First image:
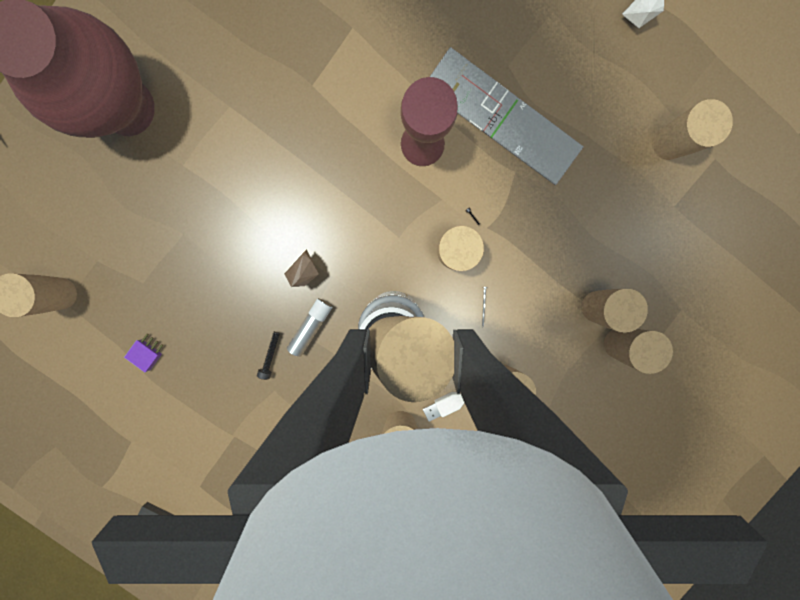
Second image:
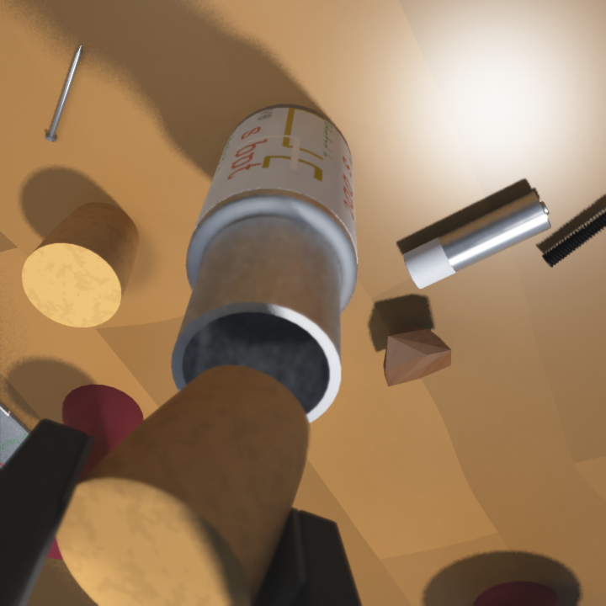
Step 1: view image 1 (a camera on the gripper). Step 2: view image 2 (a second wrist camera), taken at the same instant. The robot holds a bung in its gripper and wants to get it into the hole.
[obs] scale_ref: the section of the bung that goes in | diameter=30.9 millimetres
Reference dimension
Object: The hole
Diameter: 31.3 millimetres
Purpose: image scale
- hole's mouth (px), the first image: (391, 341)
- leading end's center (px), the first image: (390, 344)
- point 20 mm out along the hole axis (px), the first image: (390, 349)
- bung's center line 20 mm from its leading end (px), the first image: (404, 352)
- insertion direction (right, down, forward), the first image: [0.00, -0.07, 1.00]
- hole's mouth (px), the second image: (255, 373)
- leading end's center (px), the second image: (246, 425)
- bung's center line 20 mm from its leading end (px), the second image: (199, 493)
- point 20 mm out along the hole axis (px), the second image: (245, 441)
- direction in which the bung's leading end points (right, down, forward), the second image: [0.33, -0.43, 0.84]
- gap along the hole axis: 14.6 mm
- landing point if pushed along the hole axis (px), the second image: (253, 376)
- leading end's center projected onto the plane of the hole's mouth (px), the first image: (391, 339)
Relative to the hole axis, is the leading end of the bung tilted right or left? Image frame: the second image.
right
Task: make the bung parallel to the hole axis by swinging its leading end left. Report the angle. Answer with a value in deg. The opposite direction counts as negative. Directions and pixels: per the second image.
+17.6
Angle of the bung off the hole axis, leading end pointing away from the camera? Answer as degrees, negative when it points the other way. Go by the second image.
+3.8
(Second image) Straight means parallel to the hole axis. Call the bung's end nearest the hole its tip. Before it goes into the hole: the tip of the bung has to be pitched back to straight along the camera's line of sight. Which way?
Toward the lens
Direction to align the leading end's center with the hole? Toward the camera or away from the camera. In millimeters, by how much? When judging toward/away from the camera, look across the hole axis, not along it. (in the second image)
toward, 1.1 mm
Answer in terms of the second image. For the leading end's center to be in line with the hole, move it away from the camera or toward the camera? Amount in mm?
toward, 1.1 mm
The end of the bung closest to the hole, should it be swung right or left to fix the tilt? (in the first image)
It should be swung right.
